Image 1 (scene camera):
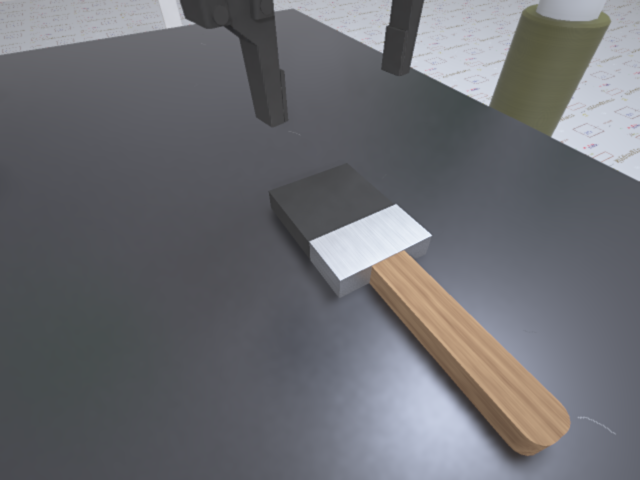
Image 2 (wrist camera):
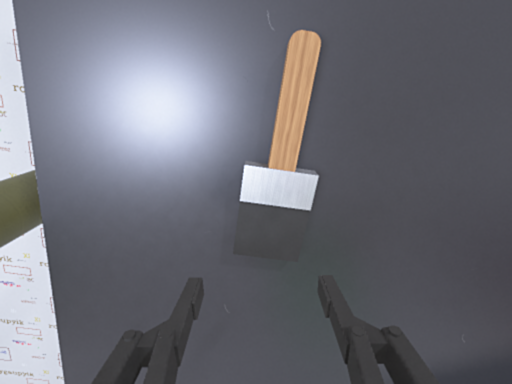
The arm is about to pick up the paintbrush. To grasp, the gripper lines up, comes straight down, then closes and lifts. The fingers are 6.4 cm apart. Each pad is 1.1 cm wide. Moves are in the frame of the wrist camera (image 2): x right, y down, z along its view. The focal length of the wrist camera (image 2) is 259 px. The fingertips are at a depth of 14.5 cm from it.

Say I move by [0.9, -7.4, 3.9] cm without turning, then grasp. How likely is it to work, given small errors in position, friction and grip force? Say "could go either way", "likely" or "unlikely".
likely

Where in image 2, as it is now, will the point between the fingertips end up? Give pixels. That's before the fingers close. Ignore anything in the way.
[272, 161]

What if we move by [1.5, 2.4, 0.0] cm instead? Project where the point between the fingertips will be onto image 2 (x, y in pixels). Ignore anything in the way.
[287, 327]

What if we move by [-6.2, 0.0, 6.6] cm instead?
[183, 255]

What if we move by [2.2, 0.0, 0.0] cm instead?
[299, 284]

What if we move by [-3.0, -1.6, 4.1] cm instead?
[218, 241]

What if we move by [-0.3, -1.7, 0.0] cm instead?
[255, 254]

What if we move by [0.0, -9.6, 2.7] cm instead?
[259, 125]

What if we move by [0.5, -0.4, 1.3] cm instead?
[267, 271]

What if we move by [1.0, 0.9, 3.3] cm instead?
[273, 280]
